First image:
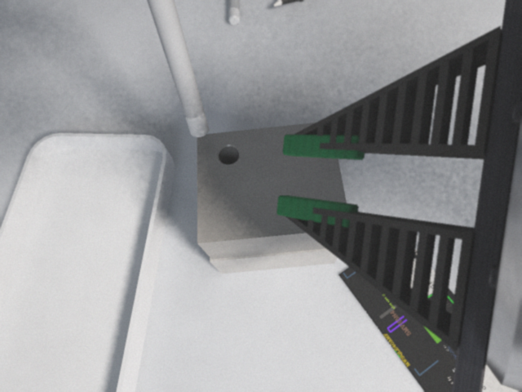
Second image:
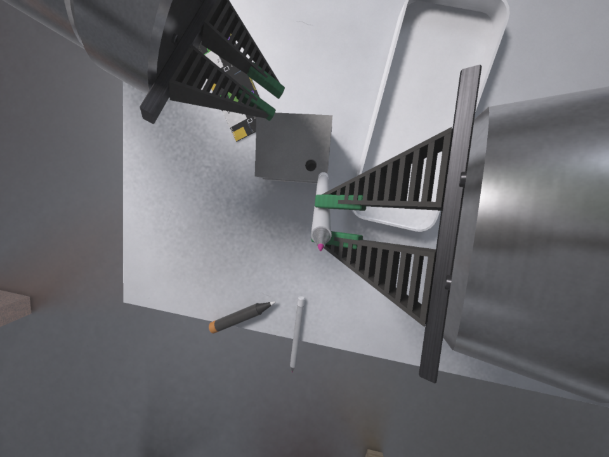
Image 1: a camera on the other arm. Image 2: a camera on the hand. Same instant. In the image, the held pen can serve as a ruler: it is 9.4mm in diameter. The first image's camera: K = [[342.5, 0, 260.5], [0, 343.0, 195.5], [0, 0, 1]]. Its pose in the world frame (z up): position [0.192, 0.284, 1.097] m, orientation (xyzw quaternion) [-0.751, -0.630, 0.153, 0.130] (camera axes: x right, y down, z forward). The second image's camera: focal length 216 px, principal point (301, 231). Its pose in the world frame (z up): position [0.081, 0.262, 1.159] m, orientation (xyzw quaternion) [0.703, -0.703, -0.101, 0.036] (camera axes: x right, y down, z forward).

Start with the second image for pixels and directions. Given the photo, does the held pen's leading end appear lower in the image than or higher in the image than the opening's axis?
lower
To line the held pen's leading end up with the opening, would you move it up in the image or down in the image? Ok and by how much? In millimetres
11.1 mm up
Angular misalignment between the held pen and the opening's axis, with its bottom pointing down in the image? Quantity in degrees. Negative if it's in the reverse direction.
-16
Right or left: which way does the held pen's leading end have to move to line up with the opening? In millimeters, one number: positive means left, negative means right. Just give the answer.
12.0
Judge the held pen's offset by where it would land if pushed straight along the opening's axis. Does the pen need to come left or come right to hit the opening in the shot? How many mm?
Left, 12.0 mm
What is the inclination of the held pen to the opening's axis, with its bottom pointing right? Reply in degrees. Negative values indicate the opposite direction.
1
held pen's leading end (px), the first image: (200, 132)
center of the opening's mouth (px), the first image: (228, 154)
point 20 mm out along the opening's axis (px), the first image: (221, 132)
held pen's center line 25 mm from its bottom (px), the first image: (187, 88)
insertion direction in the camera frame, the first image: [0.07, 0.39, 0.92]
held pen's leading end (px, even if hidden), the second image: (323, 177)
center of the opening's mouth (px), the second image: (310, 165)
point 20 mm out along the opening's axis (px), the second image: (309, 163)
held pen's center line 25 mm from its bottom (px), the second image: (322, 184)
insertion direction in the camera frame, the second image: [0.09, -0.19, 0.98]
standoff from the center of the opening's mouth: 7.3 mm
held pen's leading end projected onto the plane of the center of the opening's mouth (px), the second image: (323, 177)
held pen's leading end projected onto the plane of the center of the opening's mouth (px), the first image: (203, 140)
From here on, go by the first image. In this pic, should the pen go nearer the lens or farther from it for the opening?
Nearer
